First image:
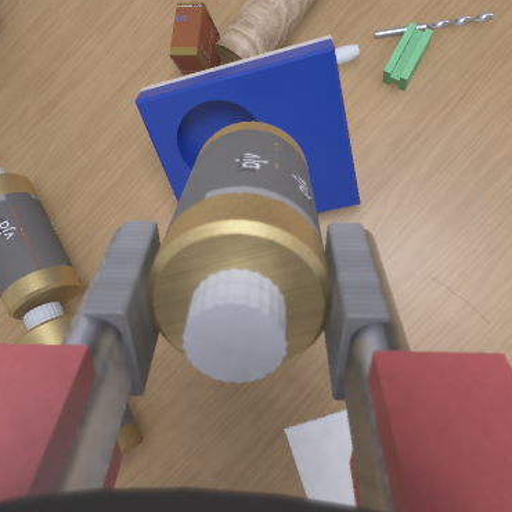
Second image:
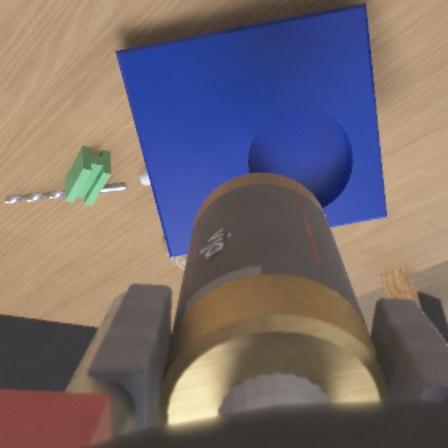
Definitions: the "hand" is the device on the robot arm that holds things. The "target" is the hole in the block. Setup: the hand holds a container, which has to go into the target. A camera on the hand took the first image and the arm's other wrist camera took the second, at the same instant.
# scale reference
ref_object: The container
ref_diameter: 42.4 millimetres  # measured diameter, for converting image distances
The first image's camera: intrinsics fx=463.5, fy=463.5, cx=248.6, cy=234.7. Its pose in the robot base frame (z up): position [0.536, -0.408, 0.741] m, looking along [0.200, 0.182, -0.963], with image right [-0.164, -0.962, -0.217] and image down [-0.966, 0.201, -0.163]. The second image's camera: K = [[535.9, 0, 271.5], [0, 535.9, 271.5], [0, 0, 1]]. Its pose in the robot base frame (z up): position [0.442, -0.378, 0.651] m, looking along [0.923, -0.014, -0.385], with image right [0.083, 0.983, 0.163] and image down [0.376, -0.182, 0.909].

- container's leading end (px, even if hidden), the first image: (251, 175)
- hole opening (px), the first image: (220, 142)
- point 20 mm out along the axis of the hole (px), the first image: (216, 160)
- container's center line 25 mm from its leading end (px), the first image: (248, 203)
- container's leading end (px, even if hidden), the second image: (260, 235)
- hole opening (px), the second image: (300, 162)
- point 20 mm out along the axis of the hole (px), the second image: (306, 171)
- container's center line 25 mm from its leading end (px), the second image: (263, 273)
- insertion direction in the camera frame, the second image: [-0.05, -0.37, 0.93]
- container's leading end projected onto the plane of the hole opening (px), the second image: (255, 192)
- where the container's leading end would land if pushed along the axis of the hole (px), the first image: (255, 116)
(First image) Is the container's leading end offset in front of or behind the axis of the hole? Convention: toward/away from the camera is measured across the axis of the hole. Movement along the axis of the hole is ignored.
in front
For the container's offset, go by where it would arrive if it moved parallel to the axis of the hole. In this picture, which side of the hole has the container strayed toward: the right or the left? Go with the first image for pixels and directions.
It has strayed toward the right.
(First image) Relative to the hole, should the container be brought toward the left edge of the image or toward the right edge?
It should be brought toward the left edge.
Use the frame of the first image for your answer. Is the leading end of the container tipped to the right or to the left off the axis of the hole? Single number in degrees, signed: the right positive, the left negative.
1
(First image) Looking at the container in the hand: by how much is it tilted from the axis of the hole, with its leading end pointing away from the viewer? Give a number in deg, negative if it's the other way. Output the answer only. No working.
6
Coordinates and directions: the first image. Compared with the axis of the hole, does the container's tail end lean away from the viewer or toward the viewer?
toward
